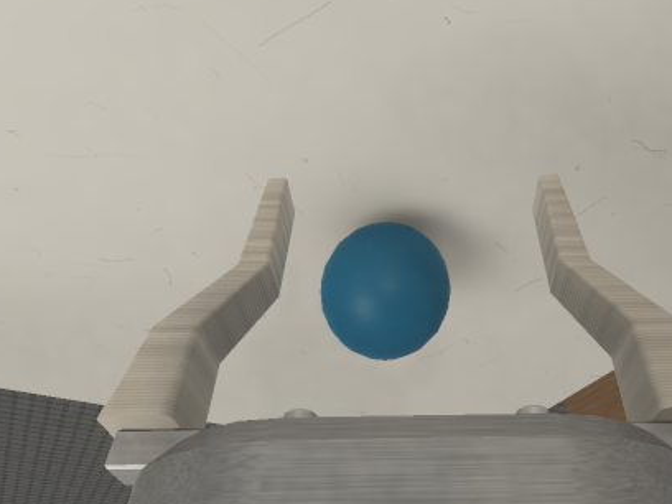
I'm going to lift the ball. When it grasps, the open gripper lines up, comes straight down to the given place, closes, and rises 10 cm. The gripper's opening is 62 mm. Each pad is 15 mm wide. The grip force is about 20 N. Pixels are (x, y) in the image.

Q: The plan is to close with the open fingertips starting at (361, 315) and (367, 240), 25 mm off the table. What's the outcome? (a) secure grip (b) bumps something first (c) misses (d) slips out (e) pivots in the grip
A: a
